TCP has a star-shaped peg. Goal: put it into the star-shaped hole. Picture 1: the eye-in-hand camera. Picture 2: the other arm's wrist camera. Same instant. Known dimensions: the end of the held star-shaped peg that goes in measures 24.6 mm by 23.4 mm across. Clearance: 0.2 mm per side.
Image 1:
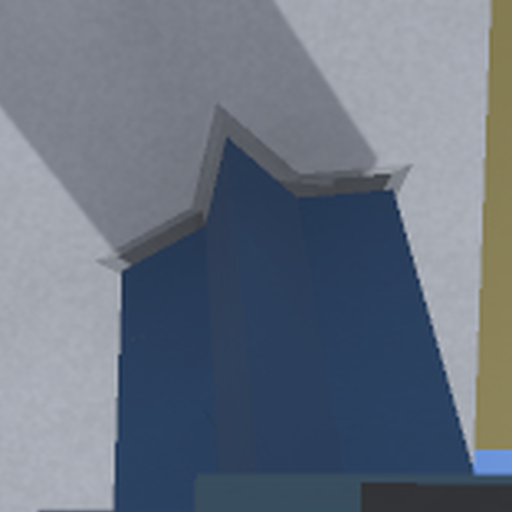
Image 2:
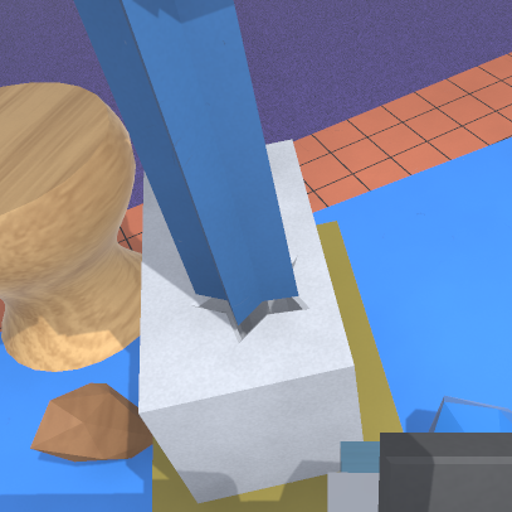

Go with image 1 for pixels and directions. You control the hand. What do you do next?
It's lined up and straight, so slide it straight in.
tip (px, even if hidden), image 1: (270, 268)
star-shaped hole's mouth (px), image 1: (268, 261)
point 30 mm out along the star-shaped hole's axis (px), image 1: (289, 400)
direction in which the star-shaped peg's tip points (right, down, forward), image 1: [0.01, -0.23, 0.97]
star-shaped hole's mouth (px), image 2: (252, 291)
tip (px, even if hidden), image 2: (250, 284)
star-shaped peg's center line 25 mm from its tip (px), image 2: (225, 201)
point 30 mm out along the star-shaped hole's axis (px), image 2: (223, 191)
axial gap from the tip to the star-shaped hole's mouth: 2.4 mm
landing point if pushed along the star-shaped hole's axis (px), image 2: (252, 291)
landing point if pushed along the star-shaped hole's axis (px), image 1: (268, 258)
